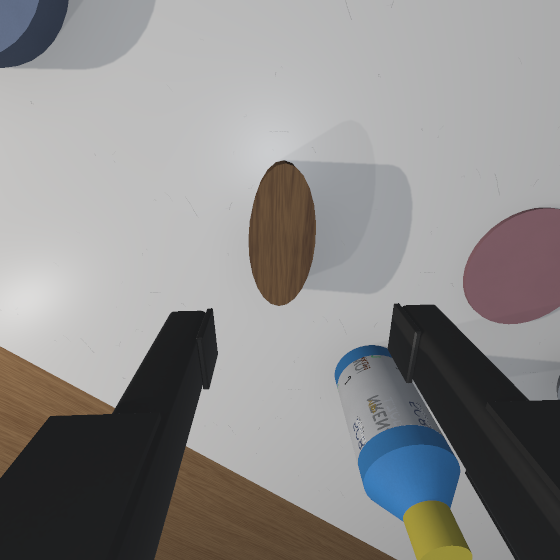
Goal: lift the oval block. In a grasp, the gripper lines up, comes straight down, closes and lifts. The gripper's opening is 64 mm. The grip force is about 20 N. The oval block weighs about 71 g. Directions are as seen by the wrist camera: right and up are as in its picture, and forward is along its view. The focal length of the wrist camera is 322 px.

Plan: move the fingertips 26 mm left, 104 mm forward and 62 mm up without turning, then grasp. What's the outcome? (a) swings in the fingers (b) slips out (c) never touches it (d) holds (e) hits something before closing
e

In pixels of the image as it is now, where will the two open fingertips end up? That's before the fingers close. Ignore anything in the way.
(208, 217) and (301, 215)

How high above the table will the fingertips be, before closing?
22 mm

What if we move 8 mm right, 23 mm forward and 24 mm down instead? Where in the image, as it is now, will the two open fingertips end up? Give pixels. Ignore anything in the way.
(243, 378) and (389, 374)

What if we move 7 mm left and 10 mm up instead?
(196, 302) and (370, 298)

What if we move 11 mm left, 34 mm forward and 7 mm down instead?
(207, 333) and (343, 330)

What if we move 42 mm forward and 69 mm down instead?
(232, 455) and (361, 451)

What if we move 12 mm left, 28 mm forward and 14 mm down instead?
(201, 352) and (341, 347)

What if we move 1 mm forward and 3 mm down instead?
(216, 339) and (388, 334)

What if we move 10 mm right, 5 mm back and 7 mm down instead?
(242, 352) and (424, 347)

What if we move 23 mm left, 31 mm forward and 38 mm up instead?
(179, 237) and (318, 234)
